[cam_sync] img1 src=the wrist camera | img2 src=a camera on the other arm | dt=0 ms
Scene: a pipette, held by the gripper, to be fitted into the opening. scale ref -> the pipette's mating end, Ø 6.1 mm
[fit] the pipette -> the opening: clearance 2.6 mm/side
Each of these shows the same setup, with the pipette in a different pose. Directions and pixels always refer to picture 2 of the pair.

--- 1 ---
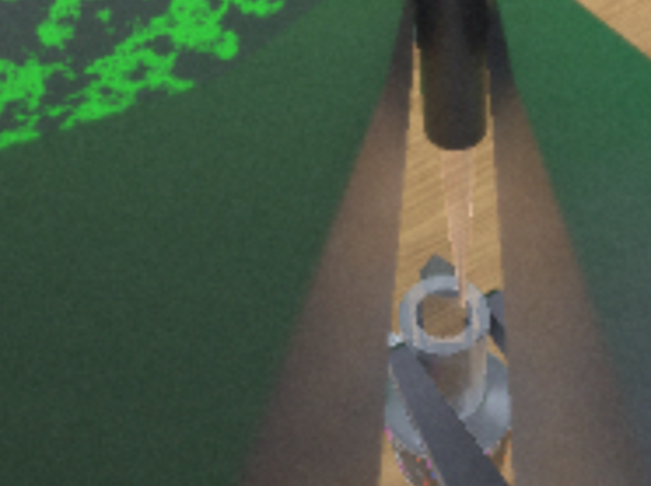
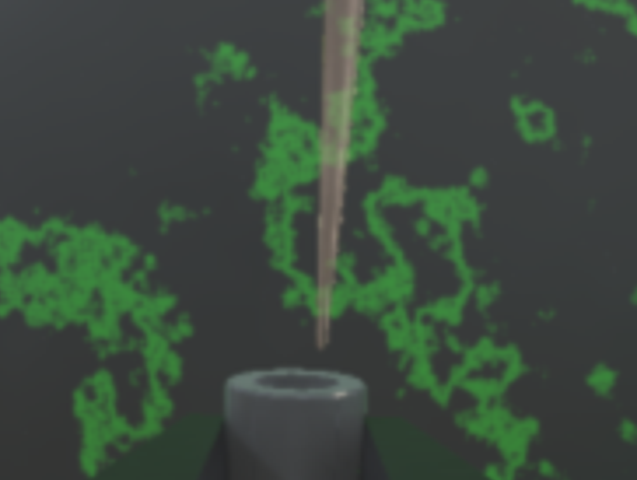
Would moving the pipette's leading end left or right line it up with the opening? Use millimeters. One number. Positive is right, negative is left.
-3.1
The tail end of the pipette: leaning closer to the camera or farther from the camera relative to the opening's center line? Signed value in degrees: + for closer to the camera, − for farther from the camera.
-6
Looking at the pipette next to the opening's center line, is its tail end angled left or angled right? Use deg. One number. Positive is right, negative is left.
+3
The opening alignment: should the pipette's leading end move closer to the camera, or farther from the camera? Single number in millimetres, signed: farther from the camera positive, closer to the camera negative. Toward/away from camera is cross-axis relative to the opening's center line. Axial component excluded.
+2.1
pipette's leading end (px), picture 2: (321, 348)
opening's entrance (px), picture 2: (296, 381)
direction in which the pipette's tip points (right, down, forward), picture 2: [-0.07, 1.00, -0.06]

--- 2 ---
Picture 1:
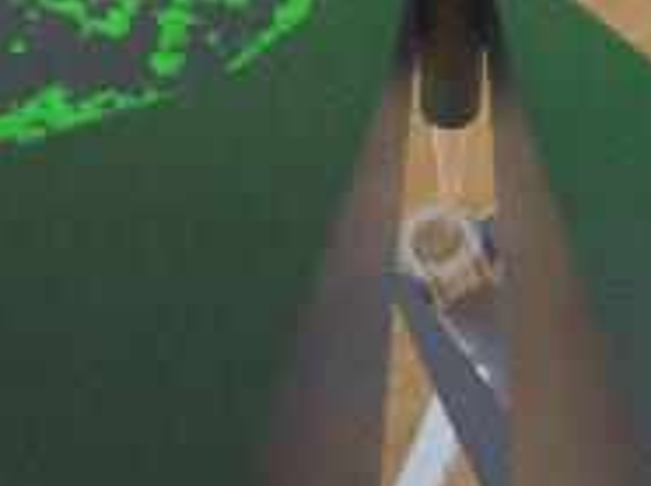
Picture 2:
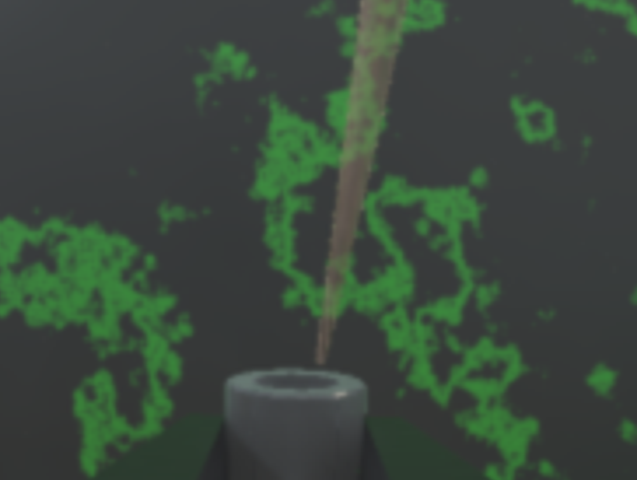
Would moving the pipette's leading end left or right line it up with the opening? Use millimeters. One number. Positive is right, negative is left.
-3.1
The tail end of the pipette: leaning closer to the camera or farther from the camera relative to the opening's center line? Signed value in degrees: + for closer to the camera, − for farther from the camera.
+12
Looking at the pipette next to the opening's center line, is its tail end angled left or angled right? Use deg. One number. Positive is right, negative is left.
+8
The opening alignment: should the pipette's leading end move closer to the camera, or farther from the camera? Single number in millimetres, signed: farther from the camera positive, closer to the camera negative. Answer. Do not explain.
+1.1
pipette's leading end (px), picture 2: (320, 362)
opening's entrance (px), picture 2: (296, 381)
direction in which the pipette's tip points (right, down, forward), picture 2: [-0.16, 0.95, 0.26]
